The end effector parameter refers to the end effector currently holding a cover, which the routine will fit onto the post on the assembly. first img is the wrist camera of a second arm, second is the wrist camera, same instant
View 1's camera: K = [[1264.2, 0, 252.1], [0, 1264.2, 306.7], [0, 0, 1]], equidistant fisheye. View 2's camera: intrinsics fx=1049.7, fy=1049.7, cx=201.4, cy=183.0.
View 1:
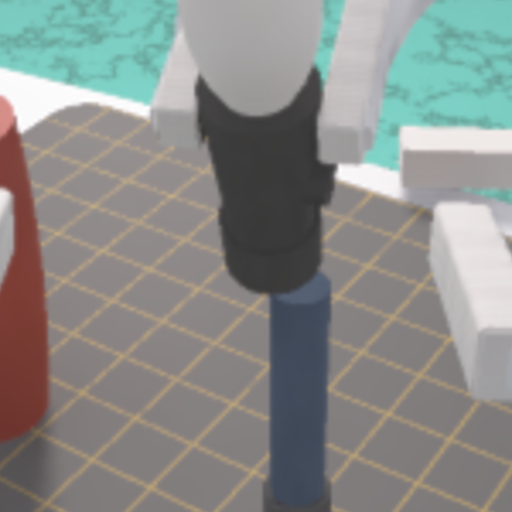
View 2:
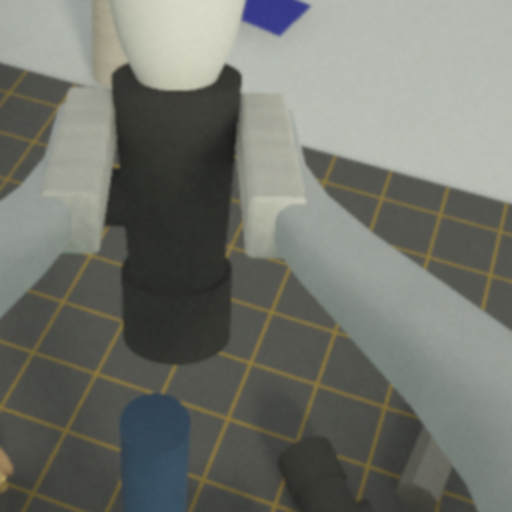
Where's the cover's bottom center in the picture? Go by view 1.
(273, 254)

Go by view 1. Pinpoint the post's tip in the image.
(300, 285)

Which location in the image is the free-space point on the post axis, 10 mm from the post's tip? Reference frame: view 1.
(300, 239)

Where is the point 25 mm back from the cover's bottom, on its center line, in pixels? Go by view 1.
(265, 162)

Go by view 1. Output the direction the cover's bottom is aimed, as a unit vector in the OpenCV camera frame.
[0.06, 0.53, 0.85]

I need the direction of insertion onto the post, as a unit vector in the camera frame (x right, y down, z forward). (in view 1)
[0.01, 0.79, 0.61]

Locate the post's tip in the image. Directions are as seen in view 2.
(155, 423)

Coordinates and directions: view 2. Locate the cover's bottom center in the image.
(176, 334)

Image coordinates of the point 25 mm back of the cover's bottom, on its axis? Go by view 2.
(176, 189)

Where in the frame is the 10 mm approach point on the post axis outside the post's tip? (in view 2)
(155, 387)

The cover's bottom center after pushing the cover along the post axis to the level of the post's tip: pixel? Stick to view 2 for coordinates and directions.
(175, 379)

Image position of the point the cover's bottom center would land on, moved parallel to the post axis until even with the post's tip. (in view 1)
(273, 311)

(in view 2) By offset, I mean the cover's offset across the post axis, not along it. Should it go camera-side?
Yes.

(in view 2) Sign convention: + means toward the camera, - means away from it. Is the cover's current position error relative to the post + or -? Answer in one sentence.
The error is -.

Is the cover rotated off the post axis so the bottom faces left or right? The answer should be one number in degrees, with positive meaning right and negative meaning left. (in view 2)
+1

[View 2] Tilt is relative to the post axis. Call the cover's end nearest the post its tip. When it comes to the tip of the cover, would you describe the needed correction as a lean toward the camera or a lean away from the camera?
Away

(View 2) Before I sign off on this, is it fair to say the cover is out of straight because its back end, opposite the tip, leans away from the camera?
Yes

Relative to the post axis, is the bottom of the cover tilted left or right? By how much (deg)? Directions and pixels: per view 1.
2° right

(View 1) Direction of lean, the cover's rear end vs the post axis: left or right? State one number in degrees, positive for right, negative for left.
-2
